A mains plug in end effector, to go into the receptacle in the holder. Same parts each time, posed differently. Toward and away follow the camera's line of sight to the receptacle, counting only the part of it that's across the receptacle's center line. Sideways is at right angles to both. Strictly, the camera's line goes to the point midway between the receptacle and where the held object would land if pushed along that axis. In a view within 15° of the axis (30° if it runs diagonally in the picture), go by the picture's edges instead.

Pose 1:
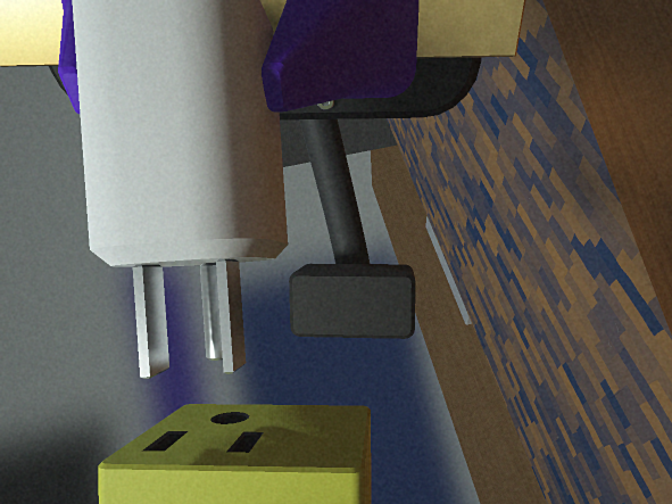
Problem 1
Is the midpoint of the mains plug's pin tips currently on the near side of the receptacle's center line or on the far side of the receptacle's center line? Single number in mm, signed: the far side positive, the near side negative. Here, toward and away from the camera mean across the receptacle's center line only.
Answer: 0.6
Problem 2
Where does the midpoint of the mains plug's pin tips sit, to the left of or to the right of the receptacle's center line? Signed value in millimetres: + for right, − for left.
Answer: -1.6
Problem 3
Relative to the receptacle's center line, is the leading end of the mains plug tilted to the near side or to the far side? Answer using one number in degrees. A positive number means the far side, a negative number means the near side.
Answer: -1
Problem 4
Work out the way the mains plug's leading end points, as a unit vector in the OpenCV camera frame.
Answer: [0.07, 1.00, 0.01]

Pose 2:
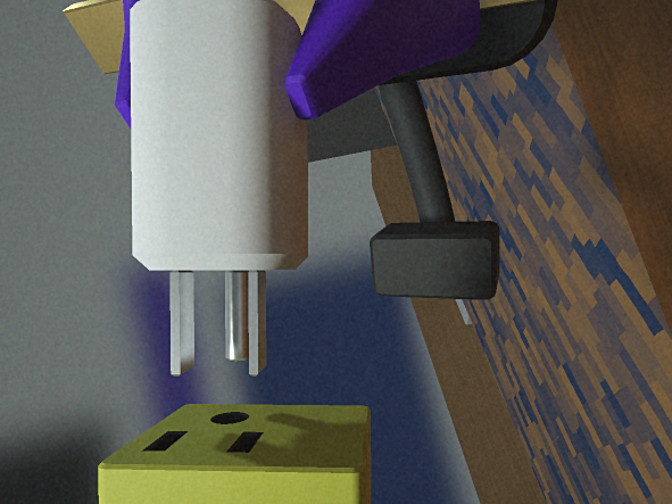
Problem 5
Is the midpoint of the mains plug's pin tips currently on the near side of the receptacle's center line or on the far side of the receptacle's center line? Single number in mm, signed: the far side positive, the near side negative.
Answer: 5.6
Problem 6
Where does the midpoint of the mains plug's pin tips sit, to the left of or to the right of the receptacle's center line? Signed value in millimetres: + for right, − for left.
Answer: 2.0
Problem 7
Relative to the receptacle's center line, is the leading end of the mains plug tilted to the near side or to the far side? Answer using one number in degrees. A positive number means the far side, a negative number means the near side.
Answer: 0
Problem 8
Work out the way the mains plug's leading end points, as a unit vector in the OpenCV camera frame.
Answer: [0.00, 1.00, 0.01]

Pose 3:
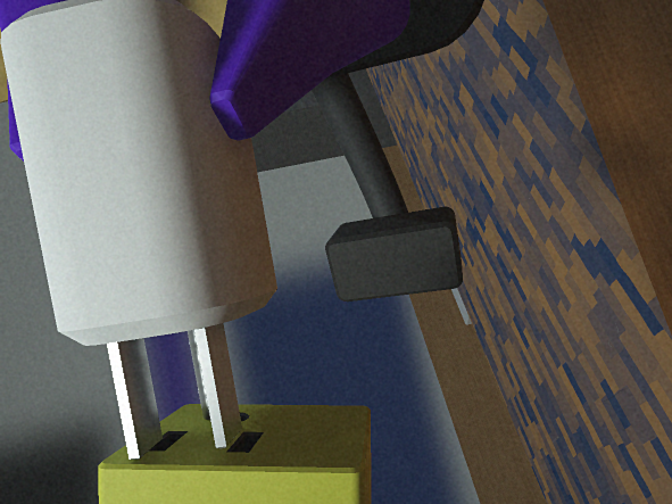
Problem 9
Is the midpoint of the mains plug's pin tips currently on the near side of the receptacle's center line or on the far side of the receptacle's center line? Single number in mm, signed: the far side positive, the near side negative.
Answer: -4.6
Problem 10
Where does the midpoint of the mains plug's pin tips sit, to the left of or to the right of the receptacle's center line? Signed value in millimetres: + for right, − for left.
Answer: -2.2
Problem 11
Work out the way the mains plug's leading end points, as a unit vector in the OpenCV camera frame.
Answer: [0.16, 0.99, 0.05]

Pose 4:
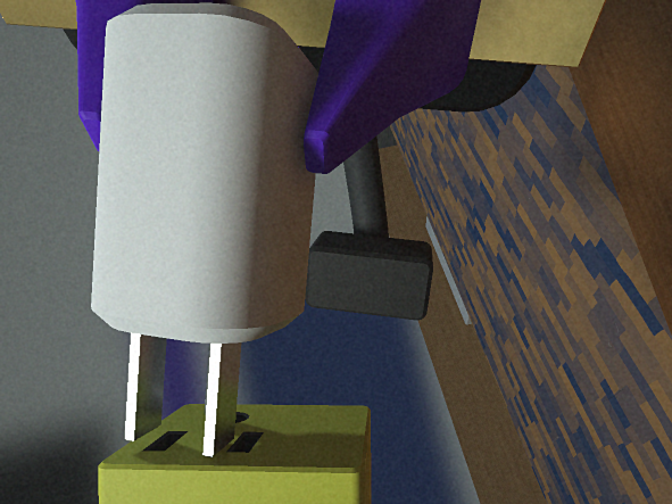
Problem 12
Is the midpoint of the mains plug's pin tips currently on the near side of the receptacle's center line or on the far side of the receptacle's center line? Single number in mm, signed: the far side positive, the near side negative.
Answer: -1.9
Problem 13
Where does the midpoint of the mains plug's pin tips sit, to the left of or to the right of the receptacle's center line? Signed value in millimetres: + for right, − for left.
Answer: -2.9
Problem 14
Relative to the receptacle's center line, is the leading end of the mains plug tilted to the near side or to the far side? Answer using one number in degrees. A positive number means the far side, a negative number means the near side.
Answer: 5
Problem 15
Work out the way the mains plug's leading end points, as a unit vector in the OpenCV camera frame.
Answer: [-0.09, 0.99, 0.07]

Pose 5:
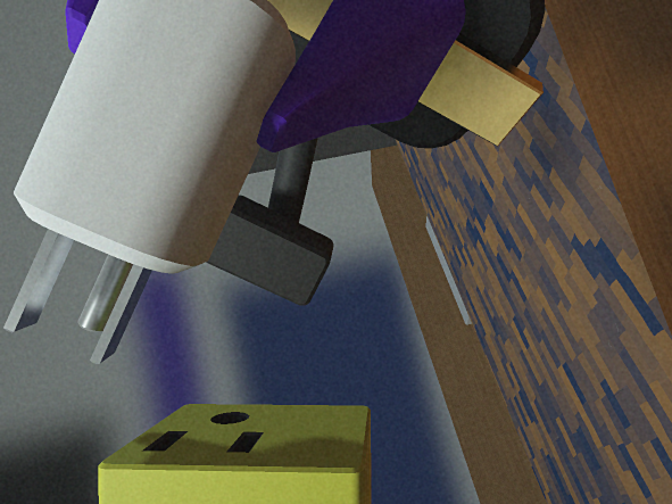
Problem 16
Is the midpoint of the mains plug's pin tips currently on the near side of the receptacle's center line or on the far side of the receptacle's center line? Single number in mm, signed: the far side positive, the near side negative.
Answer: 10.9
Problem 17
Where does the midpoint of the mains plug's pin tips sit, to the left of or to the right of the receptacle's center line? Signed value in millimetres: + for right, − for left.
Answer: -21.4
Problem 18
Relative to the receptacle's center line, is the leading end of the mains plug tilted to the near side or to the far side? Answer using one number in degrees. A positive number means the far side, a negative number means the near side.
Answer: 12
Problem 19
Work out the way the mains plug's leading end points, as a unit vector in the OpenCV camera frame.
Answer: [-0.42, 0.91, 0.02]

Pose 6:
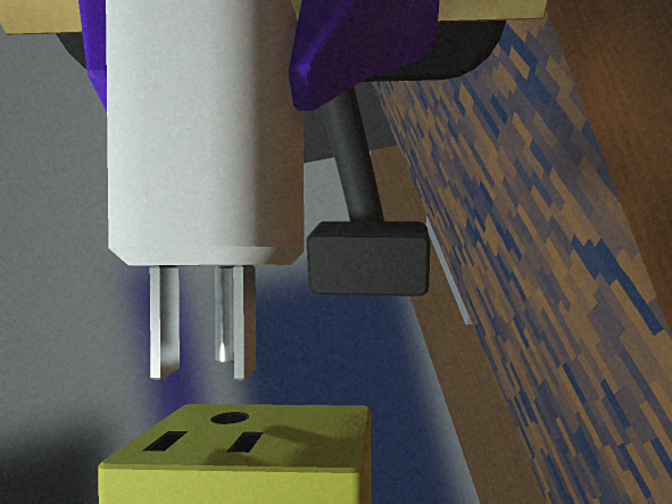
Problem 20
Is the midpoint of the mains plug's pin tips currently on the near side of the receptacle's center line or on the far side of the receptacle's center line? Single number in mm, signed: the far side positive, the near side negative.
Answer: 0.0
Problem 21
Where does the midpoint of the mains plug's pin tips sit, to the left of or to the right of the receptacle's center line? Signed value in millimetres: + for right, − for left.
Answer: 0.0
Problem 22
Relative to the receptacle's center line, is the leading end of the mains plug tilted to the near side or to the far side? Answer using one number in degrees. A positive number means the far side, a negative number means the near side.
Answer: 0
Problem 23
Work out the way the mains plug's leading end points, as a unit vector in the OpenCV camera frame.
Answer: [0.00, 1.00, 0.01]

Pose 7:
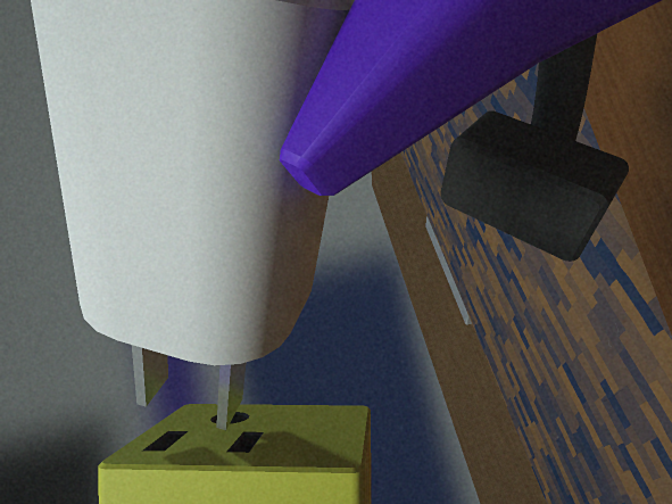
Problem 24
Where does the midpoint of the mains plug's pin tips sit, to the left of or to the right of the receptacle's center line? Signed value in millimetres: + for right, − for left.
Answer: -1.8
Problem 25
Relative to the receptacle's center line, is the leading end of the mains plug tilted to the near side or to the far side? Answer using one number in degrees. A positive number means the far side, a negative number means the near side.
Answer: 35
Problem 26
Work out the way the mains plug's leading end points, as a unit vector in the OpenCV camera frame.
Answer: [-0.21, 0.82, 0.54]

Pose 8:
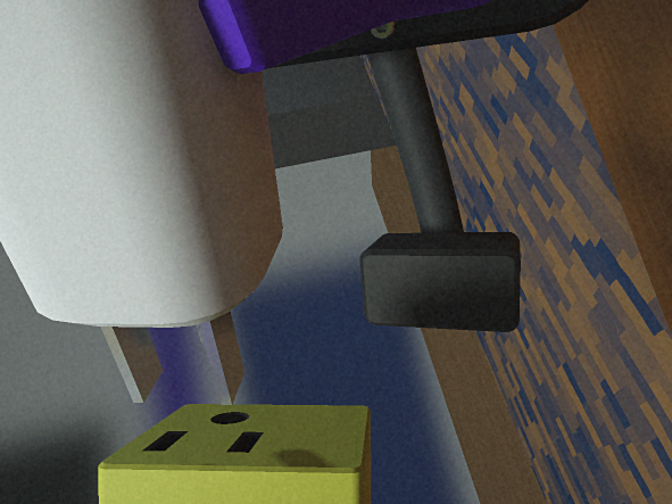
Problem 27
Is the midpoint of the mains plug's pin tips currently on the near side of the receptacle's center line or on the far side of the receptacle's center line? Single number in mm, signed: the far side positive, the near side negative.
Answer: -4.8
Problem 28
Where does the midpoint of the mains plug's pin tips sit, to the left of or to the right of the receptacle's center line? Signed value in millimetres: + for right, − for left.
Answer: -2.1
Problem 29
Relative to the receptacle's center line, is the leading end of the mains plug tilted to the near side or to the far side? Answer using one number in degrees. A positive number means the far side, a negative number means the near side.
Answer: 30
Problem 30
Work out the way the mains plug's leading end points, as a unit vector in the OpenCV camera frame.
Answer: [0.03, 0.84, 0.54]
